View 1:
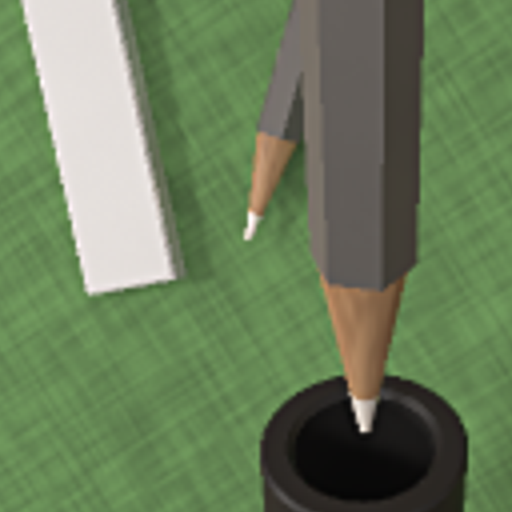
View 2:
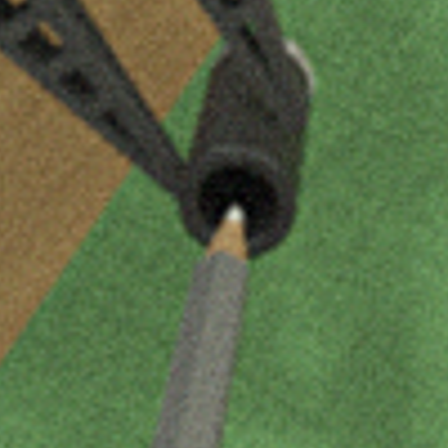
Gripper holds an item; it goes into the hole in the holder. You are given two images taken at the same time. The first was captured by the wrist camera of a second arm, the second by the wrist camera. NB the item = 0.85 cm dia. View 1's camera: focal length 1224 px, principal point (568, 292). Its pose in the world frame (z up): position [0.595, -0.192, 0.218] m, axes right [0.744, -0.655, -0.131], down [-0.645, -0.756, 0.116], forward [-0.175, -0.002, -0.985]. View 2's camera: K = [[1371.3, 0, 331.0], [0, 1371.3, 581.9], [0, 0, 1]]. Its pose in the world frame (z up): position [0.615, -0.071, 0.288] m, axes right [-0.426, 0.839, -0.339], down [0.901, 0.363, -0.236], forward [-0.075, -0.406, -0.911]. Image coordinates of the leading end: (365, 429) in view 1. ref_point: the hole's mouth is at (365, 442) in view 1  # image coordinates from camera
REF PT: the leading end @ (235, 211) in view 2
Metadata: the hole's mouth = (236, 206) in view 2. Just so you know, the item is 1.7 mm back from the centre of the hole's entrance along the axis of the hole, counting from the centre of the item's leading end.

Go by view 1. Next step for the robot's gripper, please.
It's lined up and straight, so push it straight in.
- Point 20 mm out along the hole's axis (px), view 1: (363, 273)
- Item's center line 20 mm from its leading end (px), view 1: (363, 256)
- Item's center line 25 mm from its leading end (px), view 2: (218, 294)
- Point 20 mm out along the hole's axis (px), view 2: (223, 270)
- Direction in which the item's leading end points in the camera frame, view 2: [0.04, -0.67, 0.74]
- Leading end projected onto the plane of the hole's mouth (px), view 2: (236, 206)
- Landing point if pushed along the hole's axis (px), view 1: (365, 442)
